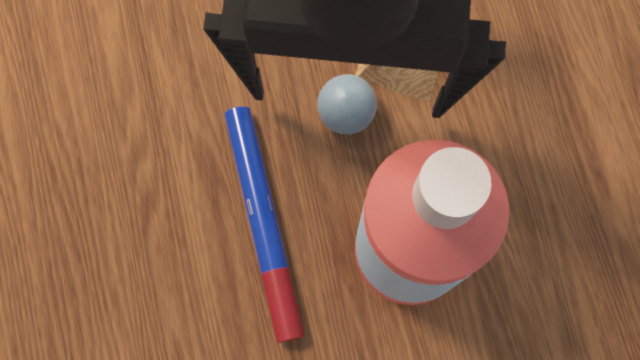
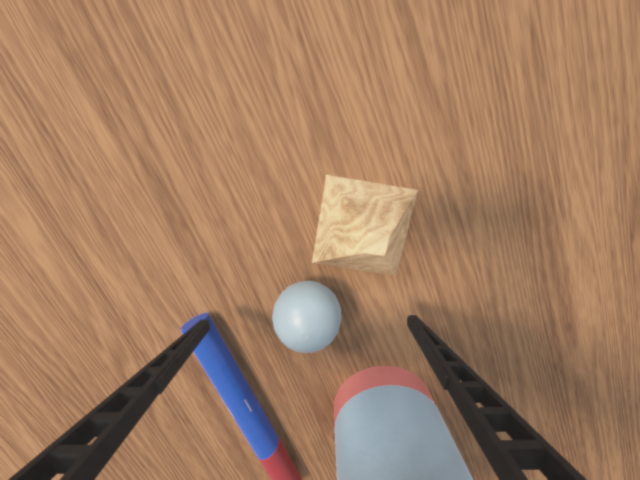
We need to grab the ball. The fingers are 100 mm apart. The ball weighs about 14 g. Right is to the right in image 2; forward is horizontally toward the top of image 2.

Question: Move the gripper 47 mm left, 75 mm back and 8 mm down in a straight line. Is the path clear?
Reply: No
